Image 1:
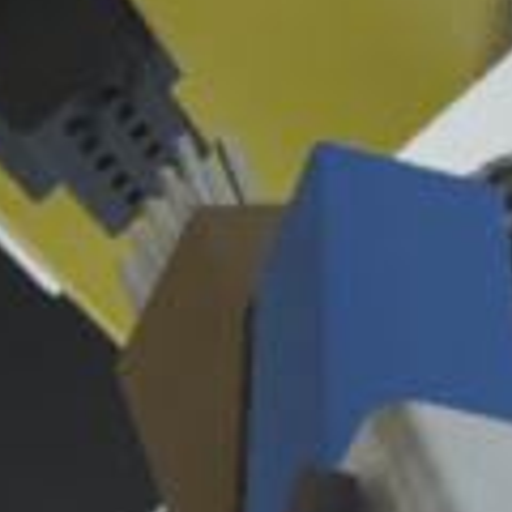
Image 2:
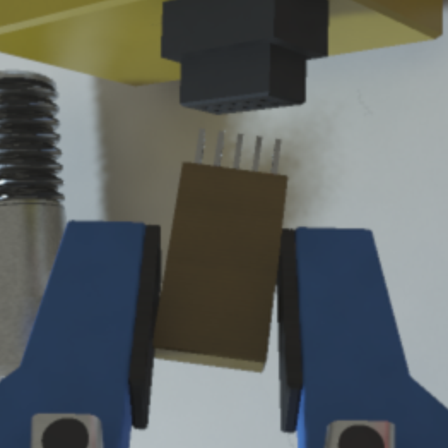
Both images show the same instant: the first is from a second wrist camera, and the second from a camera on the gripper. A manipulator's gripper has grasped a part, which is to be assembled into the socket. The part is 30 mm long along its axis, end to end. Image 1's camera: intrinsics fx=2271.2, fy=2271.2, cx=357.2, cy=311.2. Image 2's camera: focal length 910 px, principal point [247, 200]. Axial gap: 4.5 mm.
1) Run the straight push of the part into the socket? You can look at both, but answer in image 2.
No. Tilt the part's back end 6 deg to the right and 18 deg further from the camera, pivoting on its tip. Turn it 41 deg anticlockwise, as seen from its back end. Then guide it straight in.
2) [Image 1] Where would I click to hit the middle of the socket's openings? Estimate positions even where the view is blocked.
[123, 146]
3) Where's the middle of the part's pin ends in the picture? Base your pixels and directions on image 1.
[171, 201]
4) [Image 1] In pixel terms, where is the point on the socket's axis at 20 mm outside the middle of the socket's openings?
[350, 393]
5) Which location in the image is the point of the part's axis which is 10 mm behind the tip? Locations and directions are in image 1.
[228, 347]
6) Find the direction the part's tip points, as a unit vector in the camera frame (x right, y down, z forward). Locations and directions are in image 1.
[-0.34, -0.79, 0.51]
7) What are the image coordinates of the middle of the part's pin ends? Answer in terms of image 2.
[240, 139]
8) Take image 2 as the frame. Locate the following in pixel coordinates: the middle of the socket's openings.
[241, 105]
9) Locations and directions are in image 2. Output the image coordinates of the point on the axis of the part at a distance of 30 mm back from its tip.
[209, 359]
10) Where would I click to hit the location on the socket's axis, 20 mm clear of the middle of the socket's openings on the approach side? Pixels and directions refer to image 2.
[236, 255]
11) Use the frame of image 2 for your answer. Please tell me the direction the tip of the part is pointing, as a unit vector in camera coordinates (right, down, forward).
[0.12, -0.91, 0.39]
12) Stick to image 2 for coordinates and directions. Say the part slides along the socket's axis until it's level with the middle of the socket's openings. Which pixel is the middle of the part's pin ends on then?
[241, 105]
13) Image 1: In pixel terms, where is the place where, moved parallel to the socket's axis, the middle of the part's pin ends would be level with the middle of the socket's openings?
[122, 148]
